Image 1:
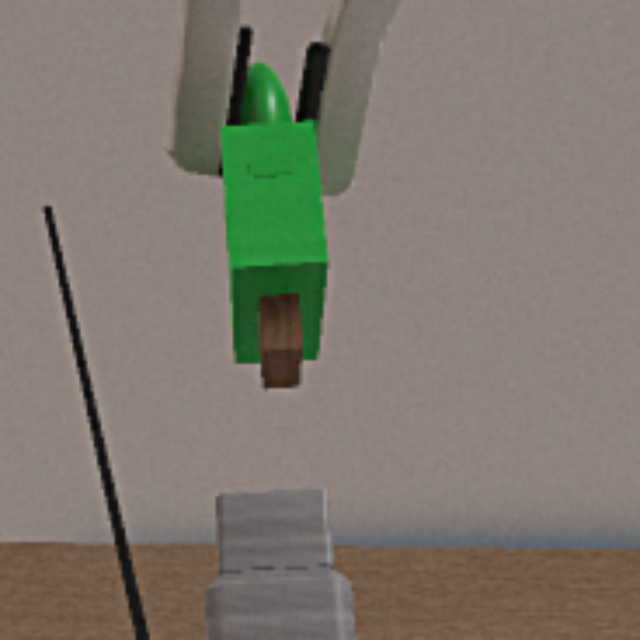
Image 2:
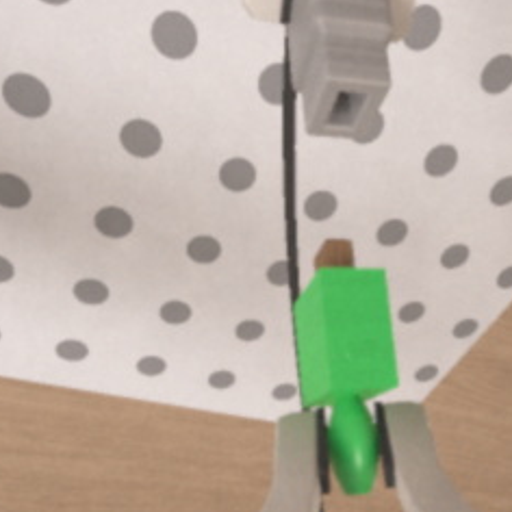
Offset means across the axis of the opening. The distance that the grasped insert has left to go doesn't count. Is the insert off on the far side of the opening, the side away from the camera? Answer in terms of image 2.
Yes

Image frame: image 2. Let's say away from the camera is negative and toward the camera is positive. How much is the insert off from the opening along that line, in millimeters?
-6.4 mm

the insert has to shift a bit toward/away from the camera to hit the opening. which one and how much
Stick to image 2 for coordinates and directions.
toward, 6.4 mm

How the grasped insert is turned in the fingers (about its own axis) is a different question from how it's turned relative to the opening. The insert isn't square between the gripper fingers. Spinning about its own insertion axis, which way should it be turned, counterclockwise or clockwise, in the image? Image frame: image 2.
counterclockwise

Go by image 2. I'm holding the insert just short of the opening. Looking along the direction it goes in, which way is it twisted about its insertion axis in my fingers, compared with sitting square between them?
Clockwise

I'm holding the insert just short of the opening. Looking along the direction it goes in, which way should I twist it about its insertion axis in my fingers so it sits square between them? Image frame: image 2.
Counterclockwise

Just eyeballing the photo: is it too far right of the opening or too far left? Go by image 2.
It's too far left.

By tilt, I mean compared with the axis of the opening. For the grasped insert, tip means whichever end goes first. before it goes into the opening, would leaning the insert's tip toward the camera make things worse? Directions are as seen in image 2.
yes

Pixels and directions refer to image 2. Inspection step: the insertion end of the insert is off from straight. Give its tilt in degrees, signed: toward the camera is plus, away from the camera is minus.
2°
